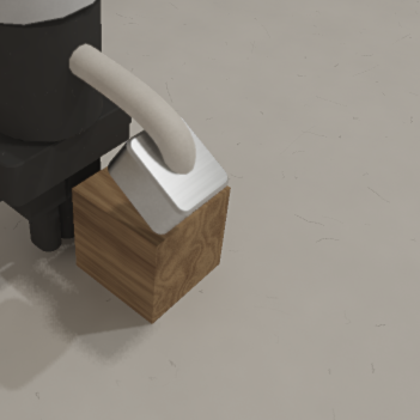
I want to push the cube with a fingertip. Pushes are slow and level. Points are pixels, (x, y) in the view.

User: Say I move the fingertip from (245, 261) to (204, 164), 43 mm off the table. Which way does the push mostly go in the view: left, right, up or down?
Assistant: up

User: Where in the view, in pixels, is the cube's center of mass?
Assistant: (149, 228)

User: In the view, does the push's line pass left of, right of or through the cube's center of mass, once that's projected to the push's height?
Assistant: Right of it

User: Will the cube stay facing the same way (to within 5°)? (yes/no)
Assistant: no
